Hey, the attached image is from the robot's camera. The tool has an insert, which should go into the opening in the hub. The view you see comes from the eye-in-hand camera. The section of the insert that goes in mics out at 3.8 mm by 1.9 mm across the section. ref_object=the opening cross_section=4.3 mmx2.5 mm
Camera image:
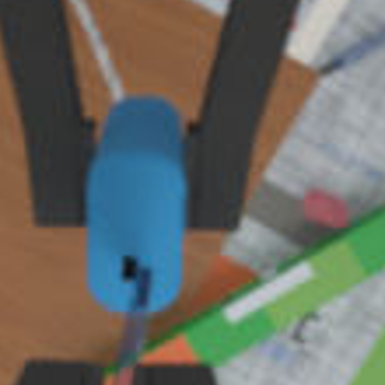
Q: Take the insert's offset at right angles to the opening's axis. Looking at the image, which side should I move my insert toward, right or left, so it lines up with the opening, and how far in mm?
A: Left, 2.9 mm
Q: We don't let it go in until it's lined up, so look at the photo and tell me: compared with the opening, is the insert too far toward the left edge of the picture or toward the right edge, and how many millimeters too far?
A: Toward the right edge, 2.9 mm
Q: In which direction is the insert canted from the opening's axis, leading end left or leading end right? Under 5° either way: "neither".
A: neither
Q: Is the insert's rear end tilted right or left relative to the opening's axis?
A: left
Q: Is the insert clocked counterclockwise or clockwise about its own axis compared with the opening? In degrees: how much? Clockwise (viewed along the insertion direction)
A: Unclear from this view: probably between 35° clockwise and 6° counterclockwise. A closer look or another angle would help.
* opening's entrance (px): (129, 268)
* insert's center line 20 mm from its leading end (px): (135, 325)
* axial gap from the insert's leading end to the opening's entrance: 3.8 mm
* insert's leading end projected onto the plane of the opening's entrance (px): (146, 268)
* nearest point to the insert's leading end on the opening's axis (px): (128, 276)
